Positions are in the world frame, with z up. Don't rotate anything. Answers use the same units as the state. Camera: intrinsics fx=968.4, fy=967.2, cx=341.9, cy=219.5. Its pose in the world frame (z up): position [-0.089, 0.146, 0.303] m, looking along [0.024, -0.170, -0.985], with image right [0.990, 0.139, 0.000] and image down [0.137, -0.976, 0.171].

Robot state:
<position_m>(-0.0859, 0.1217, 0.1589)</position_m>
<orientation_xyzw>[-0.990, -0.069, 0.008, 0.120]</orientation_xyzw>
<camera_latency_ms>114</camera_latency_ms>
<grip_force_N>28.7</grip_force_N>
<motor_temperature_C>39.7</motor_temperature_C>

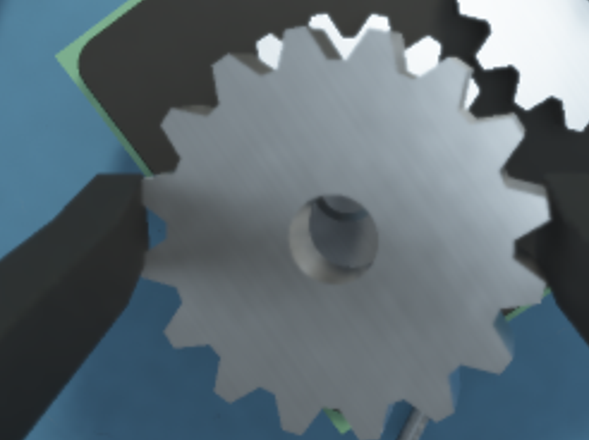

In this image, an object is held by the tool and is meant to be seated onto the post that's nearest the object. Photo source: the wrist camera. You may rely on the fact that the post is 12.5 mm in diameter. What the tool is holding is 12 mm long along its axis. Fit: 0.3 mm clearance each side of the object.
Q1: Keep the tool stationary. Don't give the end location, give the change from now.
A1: (0.0000, 0.0000, 0.0000)
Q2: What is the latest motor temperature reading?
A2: 39.7 C
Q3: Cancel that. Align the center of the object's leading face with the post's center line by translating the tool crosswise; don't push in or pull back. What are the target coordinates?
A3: (-0.0867, 0.1254, 0.1589)
